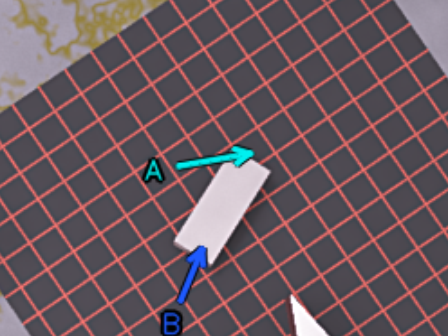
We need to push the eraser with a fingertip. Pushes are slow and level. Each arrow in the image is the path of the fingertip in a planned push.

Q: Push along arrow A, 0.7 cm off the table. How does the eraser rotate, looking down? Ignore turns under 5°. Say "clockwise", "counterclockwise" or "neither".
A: clockwise
